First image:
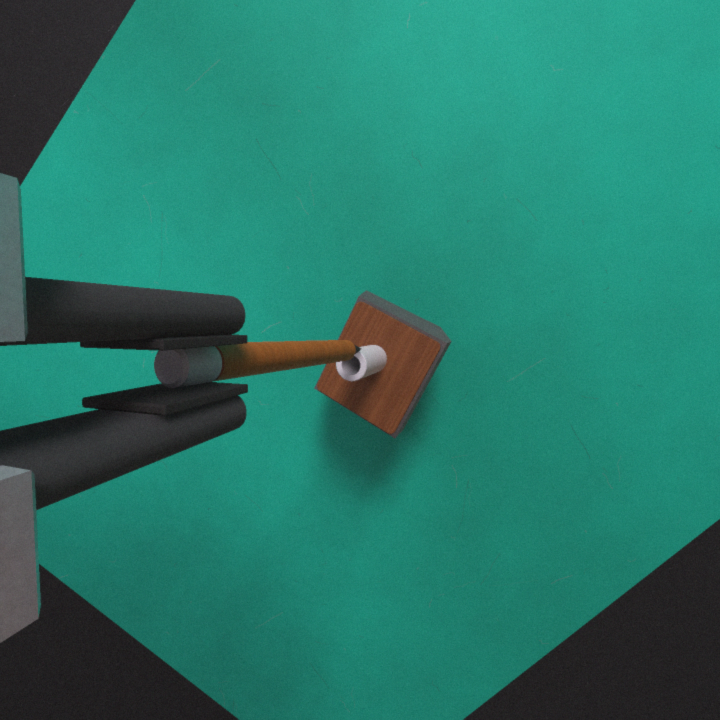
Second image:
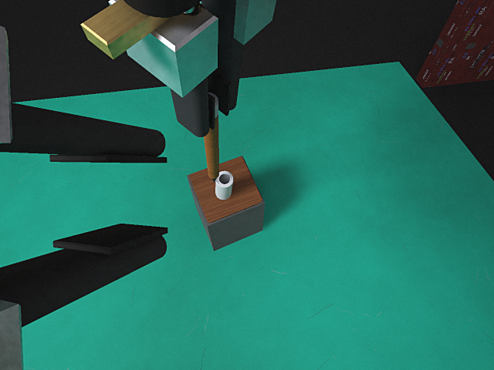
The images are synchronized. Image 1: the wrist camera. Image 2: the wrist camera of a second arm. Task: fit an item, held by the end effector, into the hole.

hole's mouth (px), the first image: x=350, y=365
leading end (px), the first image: x=360, y=348
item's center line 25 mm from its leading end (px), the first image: x=343, y=350
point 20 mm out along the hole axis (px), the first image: x=337, y=369
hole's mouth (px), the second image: x=224, y=178
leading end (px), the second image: x=214, y=181
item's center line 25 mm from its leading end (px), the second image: x=213, y=172
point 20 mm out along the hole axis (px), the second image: x=225, y=171
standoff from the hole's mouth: 0 mm
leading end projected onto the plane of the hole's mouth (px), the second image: x=214, y=181
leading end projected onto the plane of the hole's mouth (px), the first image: x=360, y=348
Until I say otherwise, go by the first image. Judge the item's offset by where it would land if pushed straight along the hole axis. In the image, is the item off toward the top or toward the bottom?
Top
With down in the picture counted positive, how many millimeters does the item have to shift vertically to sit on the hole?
7 mm
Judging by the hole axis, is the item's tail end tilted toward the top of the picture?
yes
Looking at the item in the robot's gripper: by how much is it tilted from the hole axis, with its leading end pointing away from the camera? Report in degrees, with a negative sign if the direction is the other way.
0.5
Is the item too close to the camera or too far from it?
Too close
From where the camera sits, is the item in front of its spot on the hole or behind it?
in front
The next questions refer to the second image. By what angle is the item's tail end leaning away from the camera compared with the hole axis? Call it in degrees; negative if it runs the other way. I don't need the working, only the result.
-1.6
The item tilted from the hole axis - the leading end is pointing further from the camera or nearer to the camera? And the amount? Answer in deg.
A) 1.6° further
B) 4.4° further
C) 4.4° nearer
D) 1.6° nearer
A
